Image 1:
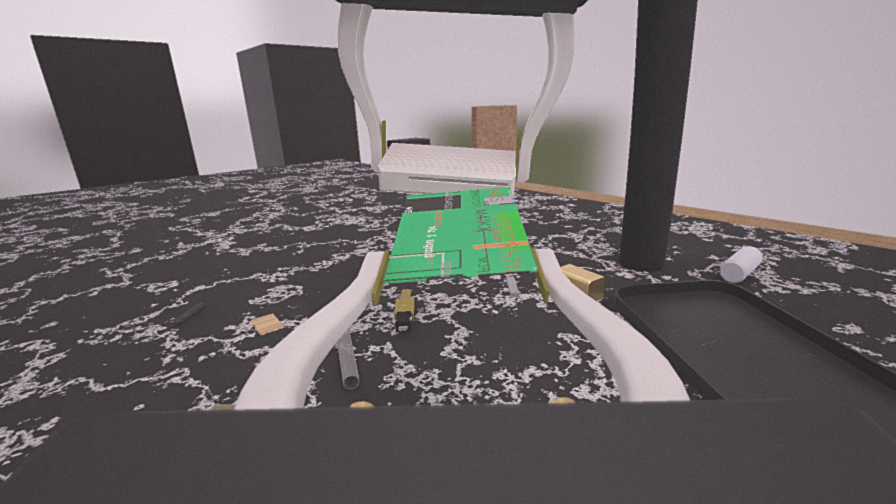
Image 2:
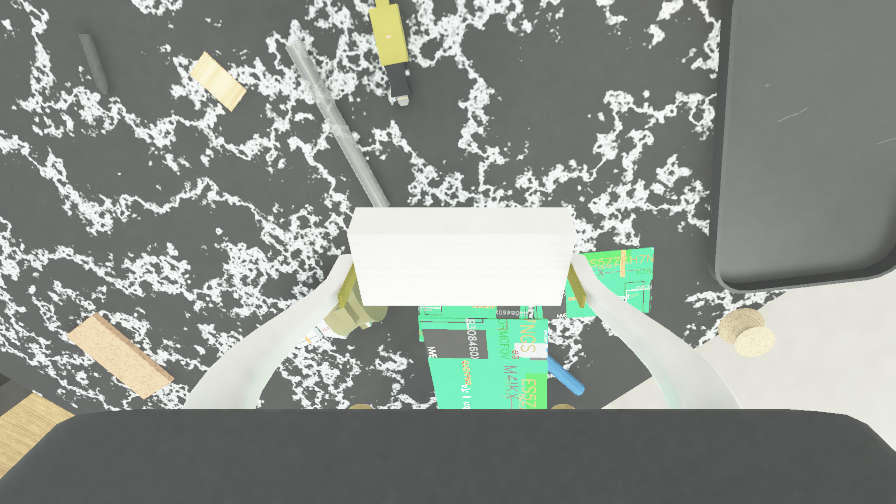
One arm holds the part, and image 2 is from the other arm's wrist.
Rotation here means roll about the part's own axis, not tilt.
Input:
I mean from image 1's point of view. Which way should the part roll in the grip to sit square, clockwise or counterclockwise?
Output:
Clockwise

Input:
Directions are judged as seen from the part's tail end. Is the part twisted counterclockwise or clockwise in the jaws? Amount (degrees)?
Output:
4 deg counterclockwise
